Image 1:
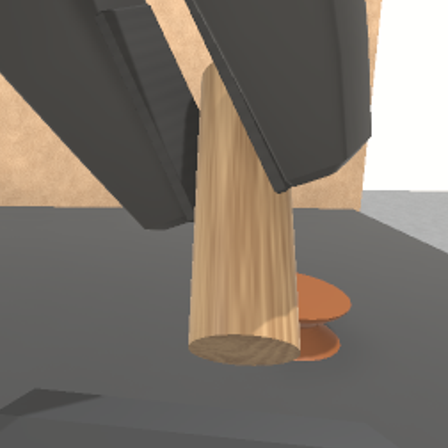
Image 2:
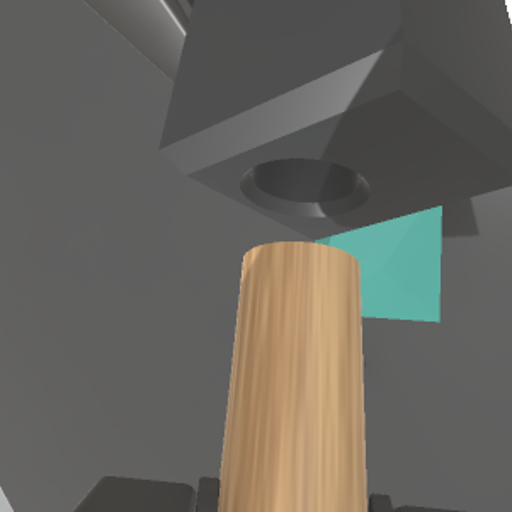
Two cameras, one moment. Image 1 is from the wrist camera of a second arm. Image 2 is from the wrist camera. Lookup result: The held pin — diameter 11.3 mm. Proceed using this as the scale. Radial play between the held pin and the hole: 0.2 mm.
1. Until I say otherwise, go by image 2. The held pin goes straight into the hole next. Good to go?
Yes. It's lined up and straight, so guide it straight in.
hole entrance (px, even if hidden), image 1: (244, 430)
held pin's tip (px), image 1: (243, 351)
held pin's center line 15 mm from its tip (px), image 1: (243, 215)
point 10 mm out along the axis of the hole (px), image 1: (243, 321)
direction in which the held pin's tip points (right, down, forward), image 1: [-0.08, 0.79, -0.61]
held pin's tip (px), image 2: (301, 264)
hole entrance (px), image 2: (304, 189)
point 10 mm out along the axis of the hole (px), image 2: (300, 299)
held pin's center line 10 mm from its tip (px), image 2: (296, 397)
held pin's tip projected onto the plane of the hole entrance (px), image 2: (304, 189)
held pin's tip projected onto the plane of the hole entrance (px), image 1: (243, 430)

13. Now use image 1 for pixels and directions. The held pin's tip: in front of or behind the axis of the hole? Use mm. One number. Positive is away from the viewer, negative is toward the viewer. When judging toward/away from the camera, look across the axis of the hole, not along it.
-0.1
